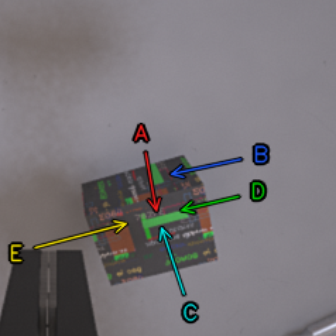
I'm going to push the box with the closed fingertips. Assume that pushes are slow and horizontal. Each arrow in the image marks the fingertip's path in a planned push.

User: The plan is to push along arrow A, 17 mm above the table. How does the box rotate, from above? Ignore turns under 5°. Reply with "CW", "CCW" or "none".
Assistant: CW
